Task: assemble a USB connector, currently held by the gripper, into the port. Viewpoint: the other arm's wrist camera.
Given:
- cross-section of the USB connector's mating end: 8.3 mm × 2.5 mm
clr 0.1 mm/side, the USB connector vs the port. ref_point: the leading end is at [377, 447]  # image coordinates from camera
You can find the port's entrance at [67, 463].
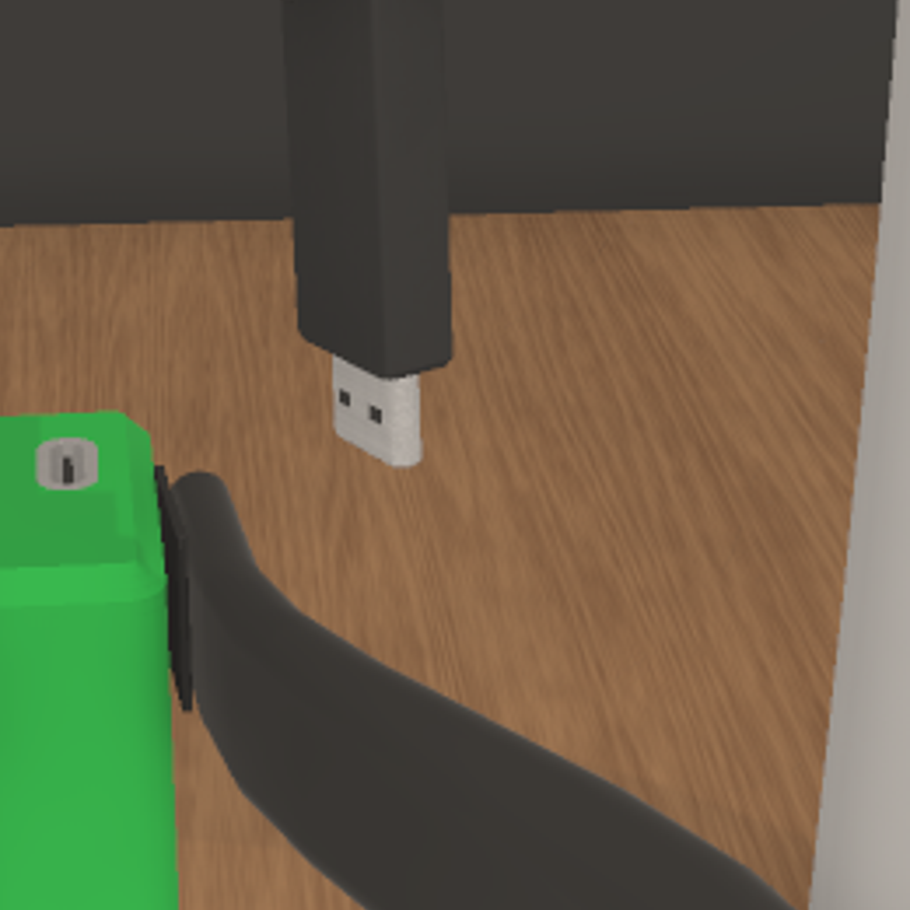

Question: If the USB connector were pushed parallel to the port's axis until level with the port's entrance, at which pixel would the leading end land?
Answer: [378, 600]

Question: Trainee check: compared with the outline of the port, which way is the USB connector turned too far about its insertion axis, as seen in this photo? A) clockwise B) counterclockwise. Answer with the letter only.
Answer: B

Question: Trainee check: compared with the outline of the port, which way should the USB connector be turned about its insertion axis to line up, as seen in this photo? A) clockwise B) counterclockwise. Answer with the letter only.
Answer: A

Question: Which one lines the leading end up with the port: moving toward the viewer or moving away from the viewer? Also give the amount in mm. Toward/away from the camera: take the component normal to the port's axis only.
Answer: 25.5 mm away

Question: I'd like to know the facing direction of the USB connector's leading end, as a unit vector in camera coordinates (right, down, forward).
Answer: [0.09, 0.95, 0.31]

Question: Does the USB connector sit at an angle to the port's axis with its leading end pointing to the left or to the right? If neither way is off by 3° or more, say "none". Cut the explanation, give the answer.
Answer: none

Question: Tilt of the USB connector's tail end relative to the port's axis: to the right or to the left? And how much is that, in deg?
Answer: 1.7° left

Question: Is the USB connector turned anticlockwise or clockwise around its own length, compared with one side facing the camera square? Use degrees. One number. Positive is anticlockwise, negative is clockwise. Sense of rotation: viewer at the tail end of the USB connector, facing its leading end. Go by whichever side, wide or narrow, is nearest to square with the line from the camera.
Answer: 32.9

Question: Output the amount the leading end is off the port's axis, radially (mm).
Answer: 34.2
